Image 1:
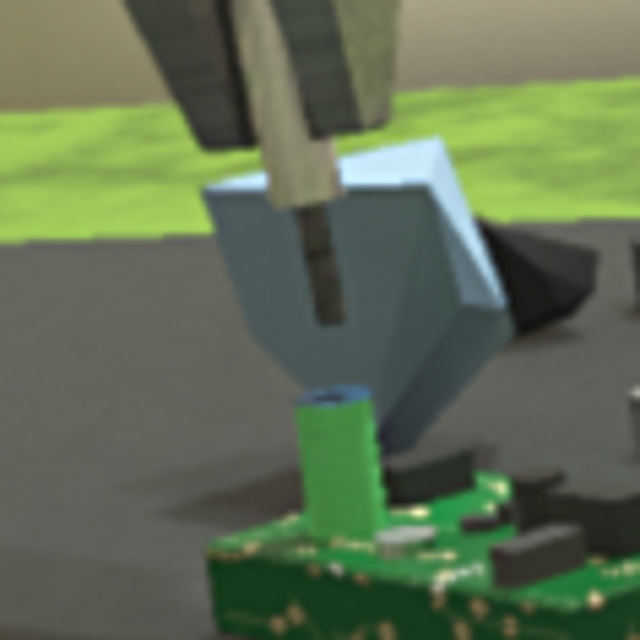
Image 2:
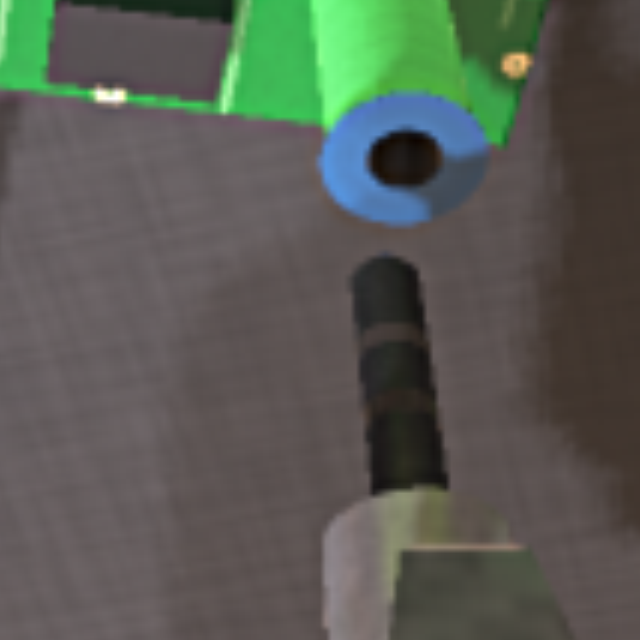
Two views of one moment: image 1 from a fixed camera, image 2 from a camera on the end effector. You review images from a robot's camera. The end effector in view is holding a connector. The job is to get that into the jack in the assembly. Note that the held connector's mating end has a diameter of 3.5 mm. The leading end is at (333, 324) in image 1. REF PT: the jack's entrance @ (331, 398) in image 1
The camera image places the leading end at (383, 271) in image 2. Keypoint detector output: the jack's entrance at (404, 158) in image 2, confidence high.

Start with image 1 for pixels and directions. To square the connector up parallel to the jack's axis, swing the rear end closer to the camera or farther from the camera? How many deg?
Closer, 4°

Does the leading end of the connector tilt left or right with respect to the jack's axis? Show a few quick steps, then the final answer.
Leading end at (333, 324)
30 mm back along its center line: (279, 58)
If it were straight, that would be at (300, 56)
The difference has a component of 21.2 px left
At about 9.13 px/mm, that's 21.2 / 9.13 = 2.3 mm
Its rear end leans asin(2.3 / 30) = 4° that way, so its leading end points right
So: Right

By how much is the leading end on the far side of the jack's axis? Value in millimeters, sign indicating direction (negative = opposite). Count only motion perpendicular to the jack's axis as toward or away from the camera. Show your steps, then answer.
Image 1: leading end at (333, 324), jack at (331, 398)
Image 2: leading end at (383, 271), jack at (404, 158)
Let g be the gap along the axis, d the offset away from image 1's camera, and s the offset to the right in image 1
s ≈ 1.3 mm
In image 1 it looks 8.0 mm out along the axis: 0.98 g + 0.2 d = 8.0
In image 2 it looks -2.0 mm across the axis (right is positive): -0.85 d - 0.52 s = -2.0
Solving: g = 7.8 mm, d = 1.6 mm
So: +1.6
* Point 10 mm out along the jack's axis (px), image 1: (320, 309)
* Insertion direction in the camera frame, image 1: [0.13, 0.99, 0.10]
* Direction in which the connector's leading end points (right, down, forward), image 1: [0.20, 0.98, 0.02]
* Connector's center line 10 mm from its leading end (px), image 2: (406, 458)
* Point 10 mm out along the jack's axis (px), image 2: (428, 304)
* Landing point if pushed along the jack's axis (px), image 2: (368, 160)
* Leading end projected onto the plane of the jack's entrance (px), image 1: (342, 394)
